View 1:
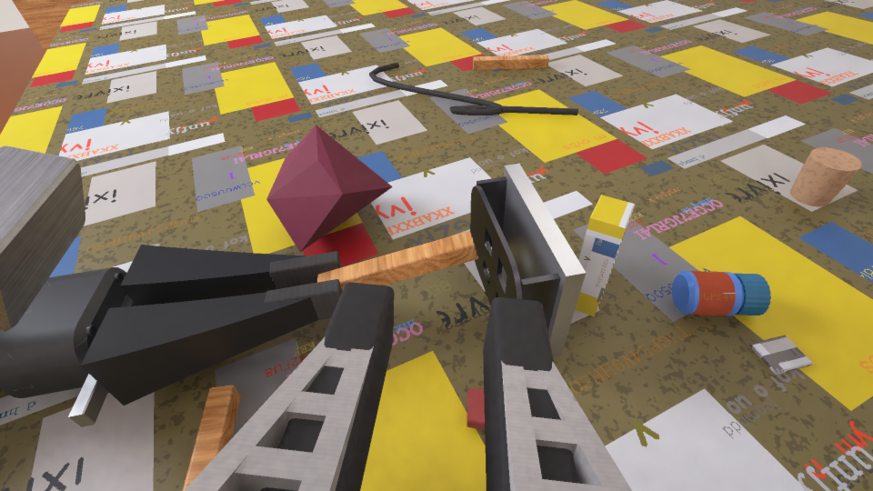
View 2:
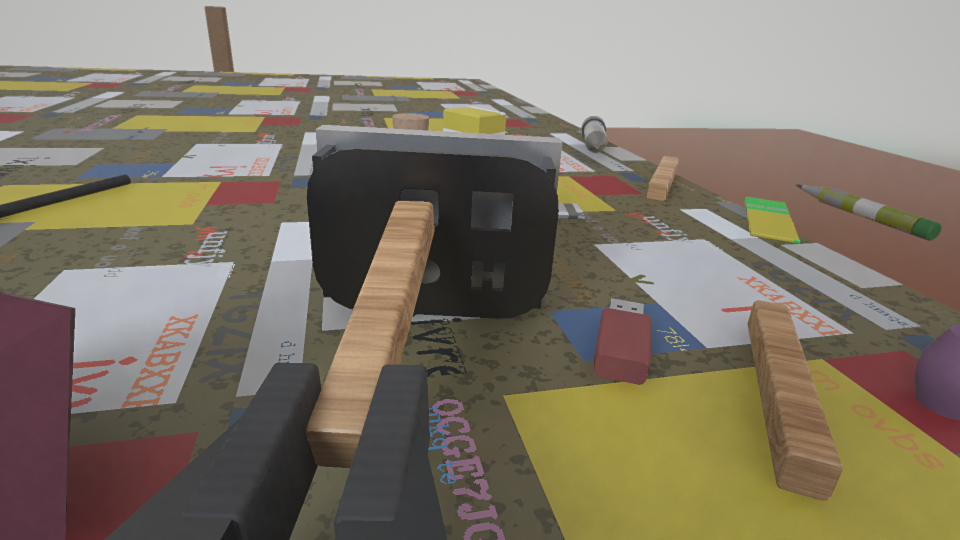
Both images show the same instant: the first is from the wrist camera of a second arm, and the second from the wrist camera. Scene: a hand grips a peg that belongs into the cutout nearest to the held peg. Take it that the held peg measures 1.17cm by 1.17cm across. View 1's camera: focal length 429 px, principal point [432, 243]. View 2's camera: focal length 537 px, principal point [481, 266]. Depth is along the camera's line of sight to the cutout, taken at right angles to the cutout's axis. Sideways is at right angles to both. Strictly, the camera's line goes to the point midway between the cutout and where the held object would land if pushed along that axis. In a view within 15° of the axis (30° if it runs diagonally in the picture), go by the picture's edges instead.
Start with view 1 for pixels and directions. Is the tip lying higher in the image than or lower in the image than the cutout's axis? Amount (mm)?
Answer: 0.1 mm lower

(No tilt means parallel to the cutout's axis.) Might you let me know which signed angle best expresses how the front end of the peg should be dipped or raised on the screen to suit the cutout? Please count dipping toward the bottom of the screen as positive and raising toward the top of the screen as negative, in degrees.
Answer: +6°

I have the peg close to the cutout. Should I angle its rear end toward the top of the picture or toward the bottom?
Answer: Top

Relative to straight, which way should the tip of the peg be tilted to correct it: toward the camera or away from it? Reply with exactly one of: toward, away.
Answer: away
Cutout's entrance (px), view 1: [488, 242]
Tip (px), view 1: [474, 244]
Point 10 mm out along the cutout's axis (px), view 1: [469, 245]
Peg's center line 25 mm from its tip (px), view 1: [427, 258]
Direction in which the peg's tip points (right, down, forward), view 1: [0.96, -0.27, -0.07]
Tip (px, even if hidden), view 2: [415, 217]
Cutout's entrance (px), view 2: [419, 208]
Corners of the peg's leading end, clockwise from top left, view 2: [396, 201], [431, 202], [433, 232], [399, 231]
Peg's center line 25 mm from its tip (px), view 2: [399, 264]
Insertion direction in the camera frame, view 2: [0.02, -0.42, 0.91]
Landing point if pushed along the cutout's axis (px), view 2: [418, 209]
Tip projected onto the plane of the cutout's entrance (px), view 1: [487, 242]

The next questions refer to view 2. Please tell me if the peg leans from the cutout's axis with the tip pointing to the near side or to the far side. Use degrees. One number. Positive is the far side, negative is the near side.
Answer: -12

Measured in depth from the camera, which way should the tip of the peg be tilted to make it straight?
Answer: Away from the camera
